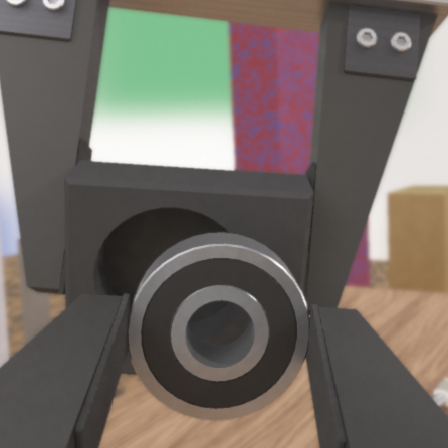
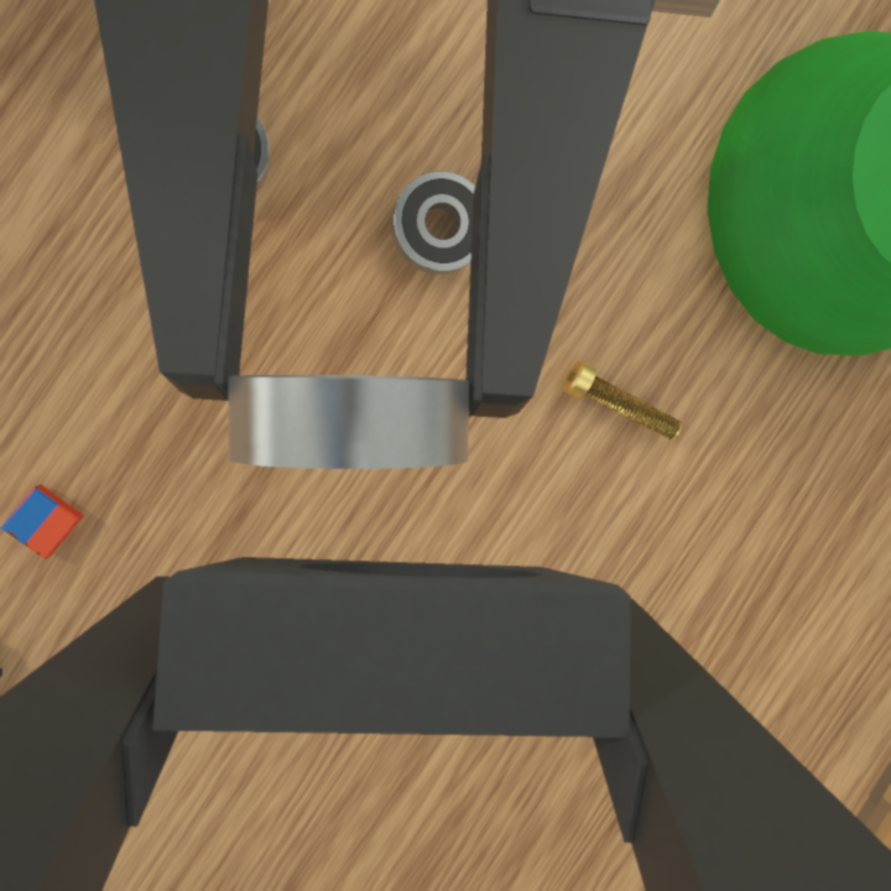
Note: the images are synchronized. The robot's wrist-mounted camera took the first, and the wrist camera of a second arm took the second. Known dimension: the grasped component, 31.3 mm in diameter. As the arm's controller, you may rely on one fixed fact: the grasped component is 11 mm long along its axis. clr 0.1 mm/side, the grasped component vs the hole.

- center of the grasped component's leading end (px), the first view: (218, 315)
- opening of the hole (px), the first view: (171, 280)
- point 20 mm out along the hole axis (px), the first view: (161, 326)
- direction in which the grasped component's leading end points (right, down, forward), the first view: [-0.12, -0.13, 0.98]
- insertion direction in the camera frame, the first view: [-0.07, -0.29, 0.96]
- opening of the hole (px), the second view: (421, 569)
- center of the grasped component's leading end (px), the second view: (350, 458)
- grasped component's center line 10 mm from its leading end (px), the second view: (350, 383)
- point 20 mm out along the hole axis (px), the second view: (427, 419)
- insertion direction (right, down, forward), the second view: [-0.04, 0.99, -0.11]
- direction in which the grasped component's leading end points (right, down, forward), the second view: [-0.01, 1.00, 0.06]
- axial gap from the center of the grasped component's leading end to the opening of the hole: 14.3 mm
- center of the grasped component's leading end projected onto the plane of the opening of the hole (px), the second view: (345, 567)
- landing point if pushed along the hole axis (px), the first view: (219, 283)
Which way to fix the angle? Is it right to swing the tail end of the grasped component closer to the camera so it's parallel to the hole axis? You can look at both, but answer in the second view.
no
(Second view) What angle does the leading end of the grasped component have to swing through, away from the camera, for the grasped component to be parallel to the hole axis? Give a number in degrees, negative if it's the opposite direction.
-9
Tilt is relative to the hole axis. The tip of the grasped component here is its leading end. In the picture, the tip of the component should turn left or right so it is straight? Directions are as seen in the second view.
left
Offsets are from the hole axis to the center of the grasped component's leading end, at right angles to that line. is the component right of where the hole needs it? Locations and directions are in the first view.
yes
